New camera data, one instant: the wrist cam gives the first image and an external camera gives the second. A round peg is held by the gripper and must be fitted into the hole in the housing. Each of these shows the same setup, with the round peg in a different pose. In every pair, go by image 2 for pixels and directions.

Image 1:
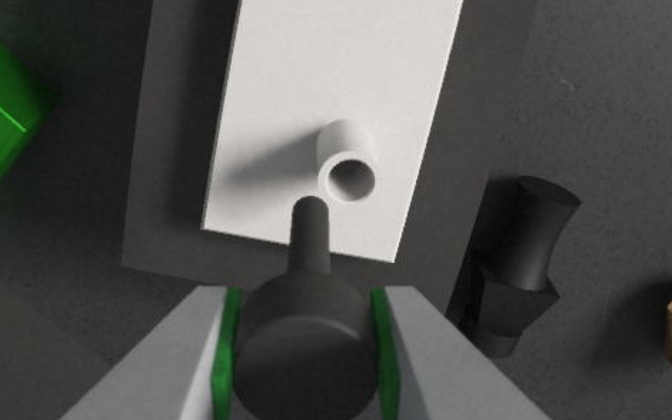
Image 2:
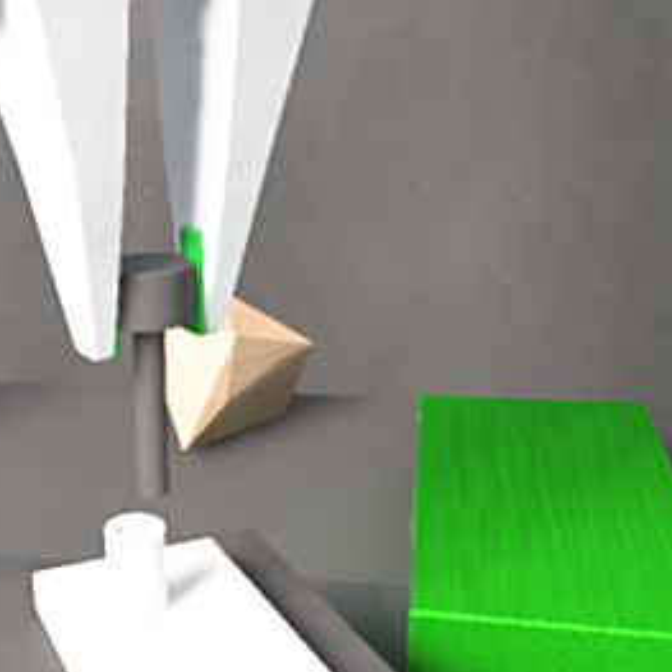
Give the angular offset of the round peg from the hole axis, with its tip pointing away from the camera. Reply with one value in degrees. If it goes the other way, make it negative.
-1
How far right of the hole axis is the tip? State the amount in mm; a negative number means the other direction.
4.7
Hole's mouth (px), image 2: (134, 528)
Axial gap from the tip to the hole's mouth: 5.1 mm

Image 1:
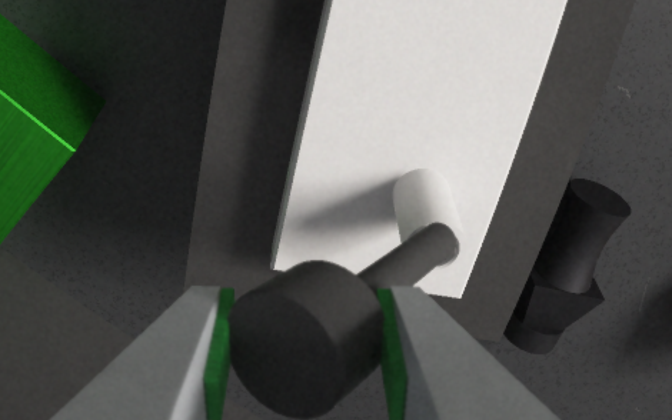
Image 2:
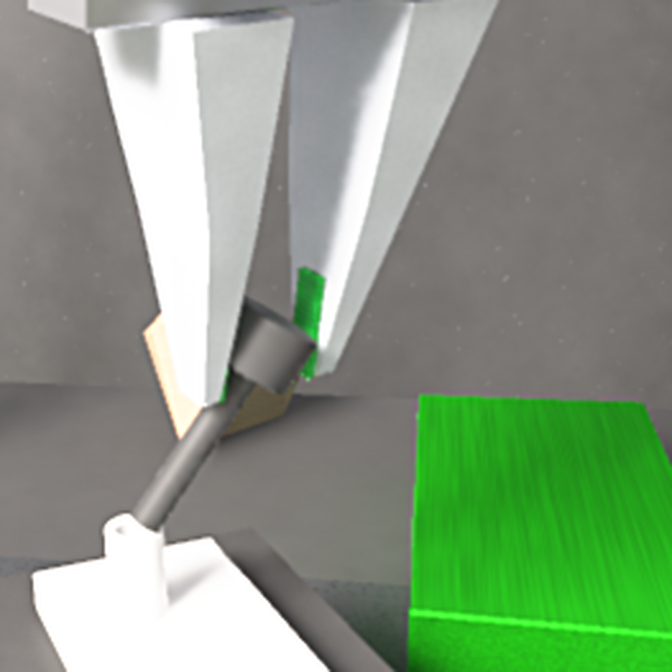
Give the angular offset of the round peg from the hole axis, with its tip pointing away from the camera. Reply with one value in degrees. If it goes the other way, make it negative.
-6
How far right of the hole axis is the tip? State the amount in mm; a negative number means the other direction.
2.0
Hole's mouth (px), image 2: (134, 528)
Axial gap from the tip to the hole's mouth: 2.7 mm

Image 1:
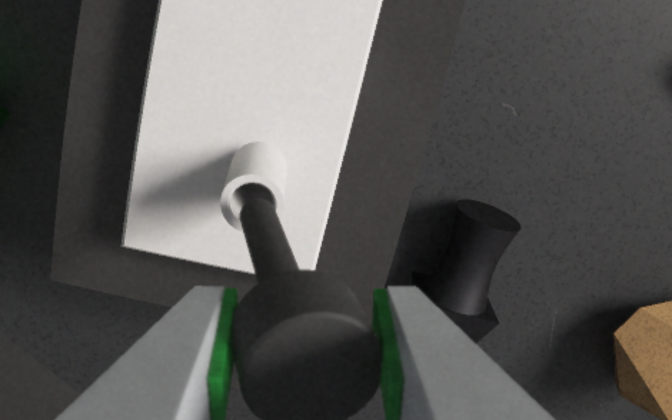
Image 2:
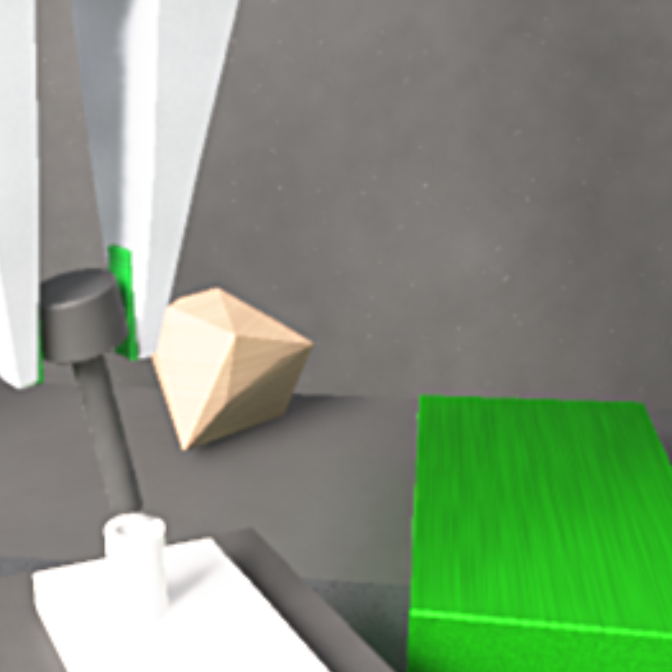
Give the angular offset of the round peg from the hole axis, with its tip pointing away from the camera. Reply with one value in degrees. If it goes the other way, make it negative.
5
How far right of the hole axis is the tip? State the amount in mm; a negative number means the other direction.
-1.3
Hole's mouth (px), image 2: (134, 528)
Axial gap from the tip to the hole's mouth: 5.6 mm
